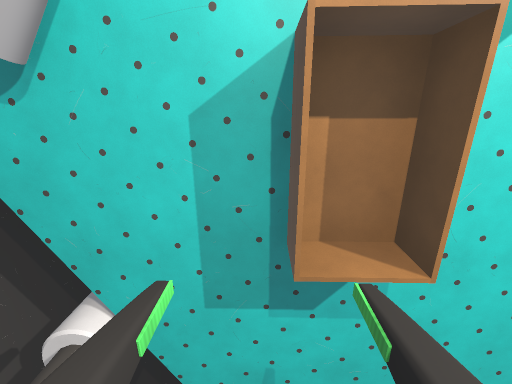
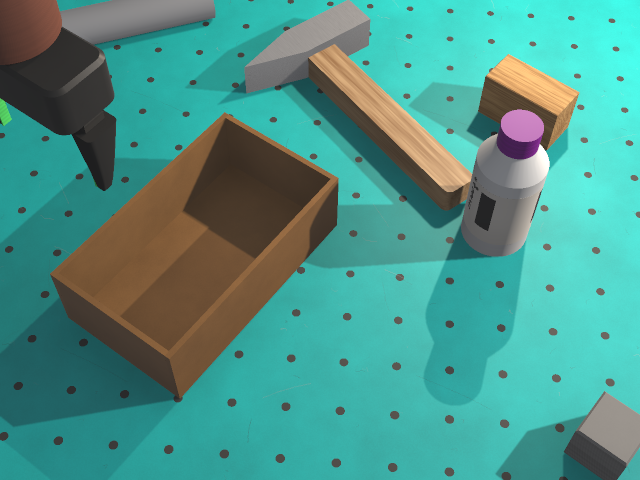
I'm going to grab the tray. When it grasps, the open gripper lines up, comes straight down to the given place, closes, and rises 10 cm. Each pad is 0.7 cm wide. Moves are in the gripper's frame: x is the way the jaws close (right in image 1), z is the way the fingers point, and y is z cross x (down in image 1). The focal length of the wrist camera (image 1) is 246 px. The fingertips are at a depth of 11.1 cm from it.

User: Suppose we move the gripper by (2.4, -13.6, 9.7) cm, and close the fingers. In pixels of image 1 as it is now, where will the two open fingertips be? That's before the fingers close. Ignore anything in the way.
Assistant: (238, 15) and (362, 13)

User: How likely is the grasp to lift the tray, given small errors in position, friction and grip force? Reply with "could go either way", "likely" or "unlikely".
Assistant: unlikely
